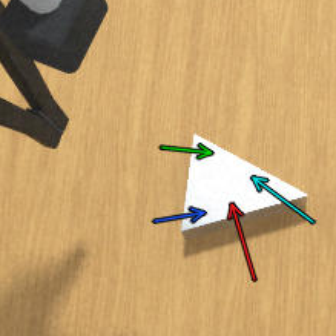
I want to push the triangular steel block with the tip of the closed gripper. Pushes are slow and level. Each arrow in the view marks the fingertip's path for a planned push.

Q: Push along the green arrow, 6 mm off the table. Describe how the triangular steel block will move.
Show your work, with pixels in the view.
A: The push goes from [161, 147] to [211, 152].
In the view, it goes mostly right.
The center of mass is at [228, 191].
The push's line passes above the center of mass.
Pushing right, above the center of mass, turns it clockwise.
Answer: It slides, and turns clockwise by about 15° (seen from above).
